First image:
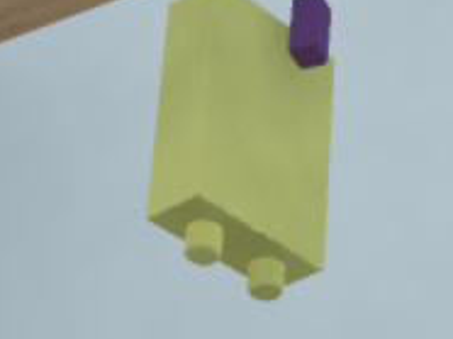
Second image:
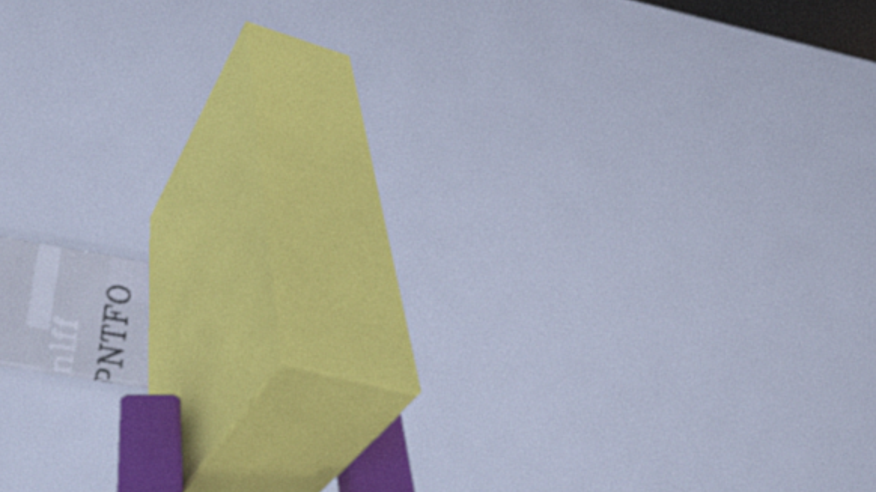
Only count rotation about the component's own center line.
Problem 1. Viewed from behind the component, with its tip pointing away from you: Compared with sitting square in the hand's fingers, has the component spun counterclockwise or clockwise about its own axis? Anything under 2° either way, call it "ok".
Clockwise

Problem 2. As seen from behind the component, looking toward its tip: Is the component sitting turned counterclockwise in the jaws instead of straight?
No

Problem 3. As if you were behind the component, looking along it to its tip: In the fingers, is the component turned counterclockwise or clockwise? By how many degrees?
Clockwise, 20°

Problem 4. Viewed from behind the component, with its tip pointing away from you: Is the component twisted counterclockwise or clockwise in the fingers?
Clockwise
